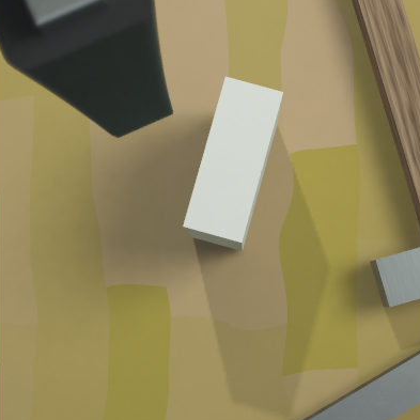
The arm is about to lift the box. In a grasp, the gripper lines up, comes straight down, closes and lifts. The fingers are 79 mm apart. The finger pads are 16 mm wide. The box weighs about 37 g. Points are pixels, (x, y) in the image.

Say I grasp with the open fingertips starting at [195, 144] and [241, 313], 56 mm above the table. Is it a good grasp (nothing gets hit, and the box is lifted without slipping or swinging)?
No.
